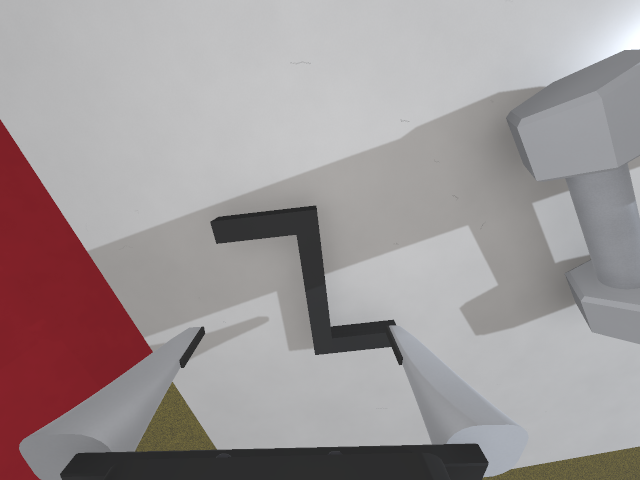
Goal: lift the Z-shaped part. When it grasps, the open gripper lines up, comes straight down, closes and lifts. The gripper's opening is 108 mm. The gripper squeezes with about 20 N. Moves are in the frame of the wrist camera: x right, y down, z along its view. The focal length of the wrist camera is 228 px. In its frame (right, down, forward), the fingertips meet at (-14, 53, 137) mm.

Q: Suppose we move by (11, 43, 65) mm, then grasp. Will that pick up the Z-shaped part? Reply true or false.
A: false
